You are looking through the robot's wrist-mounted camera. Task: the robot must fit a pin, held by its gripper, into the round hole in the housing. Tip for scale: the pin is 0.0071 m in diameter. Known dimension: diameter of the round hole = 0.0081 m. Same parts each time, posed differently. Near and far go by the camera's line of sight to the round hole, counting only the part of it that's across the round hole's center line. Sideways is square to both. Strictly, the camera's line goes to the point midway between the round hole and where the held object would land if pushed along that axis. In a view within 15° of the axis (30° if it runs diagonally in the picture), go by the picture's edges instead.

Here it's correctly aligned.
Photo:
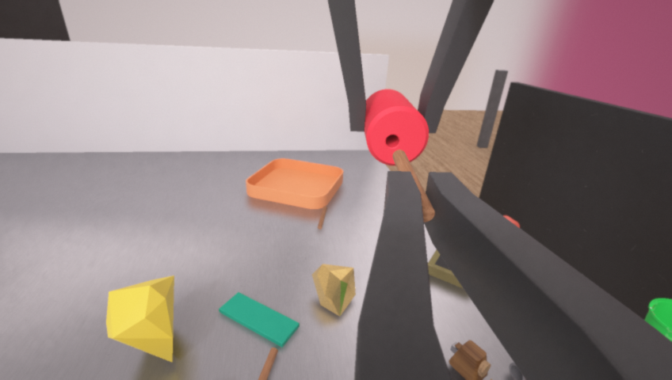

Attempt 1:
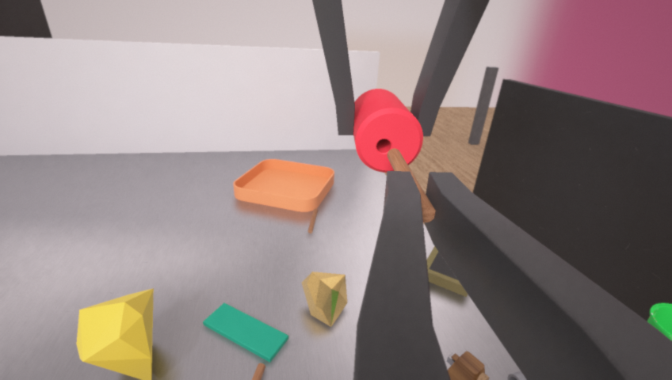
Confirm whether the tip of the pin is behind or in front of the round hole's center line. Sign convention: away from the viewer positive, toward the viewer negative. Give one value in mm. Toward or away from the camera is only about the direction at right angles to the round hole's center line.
3
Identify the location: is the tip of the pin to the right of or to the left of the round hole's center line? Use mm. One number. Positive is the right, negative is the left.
3
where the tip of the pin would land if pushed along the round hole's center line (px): [391, 149]

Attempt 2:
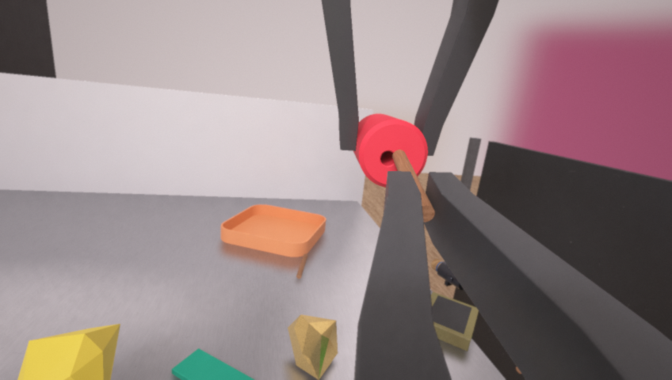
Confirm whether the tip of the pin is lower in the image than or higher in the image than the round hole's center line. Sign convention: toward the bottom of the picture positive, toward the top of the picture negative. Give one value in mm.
-2
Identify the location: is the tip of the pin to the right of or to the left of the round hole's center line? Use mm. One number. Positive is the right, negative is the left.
6
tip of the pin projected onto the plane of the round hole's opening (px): [398, 155]

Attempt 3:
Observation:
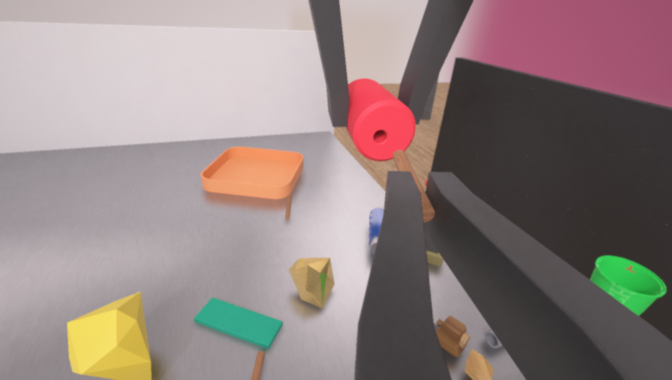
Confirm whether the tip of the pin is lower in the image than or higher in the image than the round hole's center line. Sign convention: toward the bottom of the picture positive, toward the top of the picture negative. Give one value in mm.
3
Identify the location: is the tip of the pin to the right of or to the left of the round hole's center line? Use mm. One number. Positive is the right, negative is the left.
5
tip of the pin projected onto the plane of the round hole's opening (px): [387, 141]

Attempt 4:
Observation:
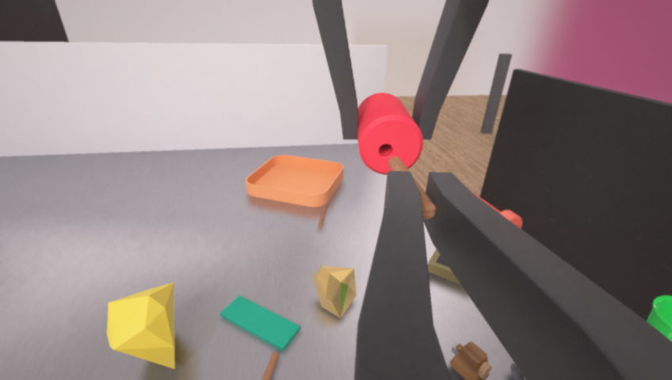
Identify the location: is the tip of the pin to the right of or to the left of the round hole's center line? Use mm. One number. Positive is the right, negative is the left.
3
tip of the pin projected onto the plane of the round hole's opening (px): [390, 150]

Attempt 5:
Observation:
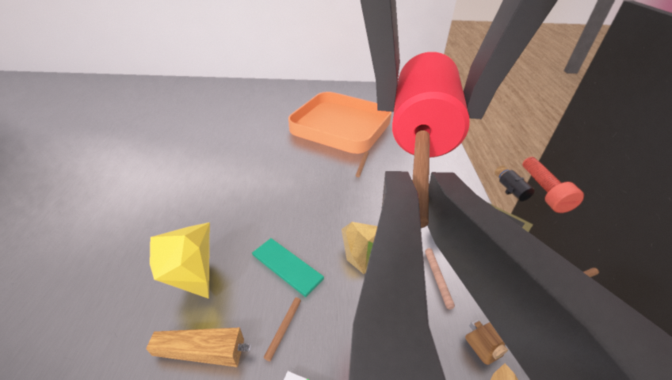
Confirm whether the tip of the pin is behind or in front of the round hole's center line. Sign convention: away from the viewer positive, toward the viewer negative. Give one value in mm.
2
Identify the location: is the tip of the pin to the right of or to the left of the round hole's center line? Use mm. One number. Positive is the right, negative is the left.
0
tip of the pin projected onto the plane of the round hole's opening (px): [422, 136]

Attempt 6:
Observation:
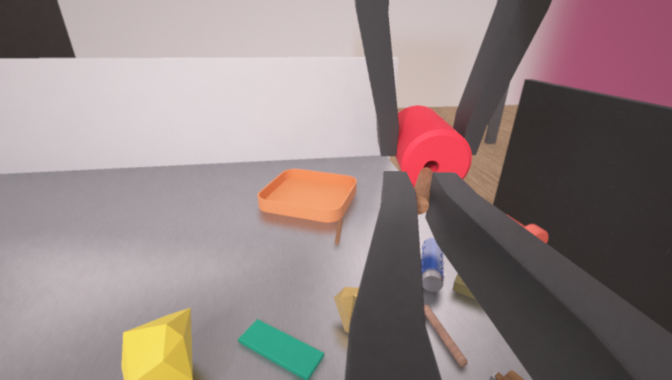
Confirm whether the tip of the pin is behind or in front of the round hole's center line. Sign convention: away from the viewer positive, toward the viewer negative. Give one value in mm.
1
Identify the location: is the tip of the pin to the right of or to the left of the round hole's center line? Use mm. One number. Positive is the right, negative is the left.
-4
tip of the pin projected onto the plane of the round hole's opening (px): [425, 172]

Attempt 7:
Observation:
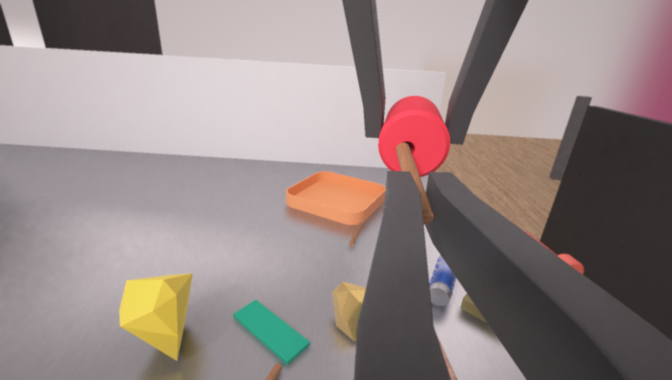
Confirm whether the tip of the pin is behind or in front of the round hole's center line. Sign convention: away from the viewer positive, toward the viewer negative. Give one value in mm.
-1
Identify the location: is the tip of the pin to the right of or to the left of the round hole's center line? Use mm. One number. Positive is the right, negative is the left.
-2
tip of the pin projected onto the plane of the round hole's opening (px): [402, 147]
